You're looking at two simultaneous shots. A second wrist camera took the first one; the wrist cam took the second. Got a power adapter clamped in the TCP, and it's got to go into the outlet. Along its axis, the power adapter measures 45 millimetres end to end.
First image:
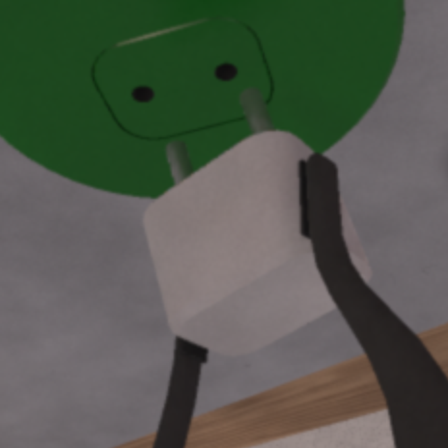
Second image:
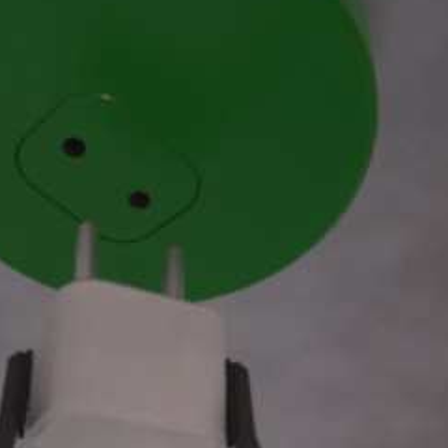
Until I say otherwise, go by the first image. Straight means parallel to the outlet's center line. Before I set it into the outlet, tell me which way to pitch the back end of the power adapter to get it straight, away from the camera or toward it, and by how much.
Toward the camera by 3°
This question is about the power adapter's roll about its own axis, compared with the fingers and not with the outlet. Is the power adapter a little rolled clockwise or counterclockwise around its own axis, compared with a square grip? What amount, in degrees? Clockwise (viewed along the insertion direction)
Clockwise, 21°
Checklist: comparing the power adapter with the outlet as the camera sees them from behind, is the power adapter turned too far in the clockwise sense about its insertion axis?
No
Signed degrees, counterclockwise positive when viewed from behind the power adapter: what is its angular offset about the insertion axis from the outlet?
+19
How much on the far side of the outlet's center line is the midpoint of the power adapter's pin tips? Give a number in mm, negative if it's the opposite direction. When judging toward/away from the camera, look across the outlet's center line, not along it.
-4.7
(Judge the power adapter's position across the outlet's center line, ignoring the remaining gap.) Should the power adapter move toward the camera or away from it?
away
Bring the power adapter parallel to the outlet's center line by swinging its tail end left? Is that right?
Yes
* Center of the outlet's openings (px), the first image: [184, 83]
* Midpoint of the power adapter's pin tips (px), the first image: [211, 120]
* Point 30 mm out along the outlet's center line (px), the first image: [187, 189]
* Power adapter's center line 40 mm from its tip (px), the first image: [266, 285]
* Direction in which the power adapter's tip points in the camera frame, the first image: [-0.24, -0.83, 0.50]
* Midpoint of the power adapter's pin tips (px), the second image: [132, 238]
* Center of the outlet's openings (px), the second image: [107, 174]
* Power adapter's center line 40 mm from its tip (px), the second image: [125, 421]
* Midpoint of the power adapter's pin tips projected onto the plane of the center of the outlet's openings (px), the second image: [139, 185]
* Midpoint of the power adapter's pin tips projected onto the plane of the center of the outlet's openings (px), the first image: [208, 65]
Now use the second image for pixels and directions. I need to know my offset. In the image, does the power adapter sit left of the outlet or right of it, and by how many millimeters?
Right of it, 7.0 mm
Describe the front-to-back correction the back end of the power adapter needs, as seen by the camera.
Leaning toward the camera
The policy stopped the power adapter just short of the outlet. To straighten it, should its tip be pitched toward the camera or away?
Its tip should be pitched away from the camera.
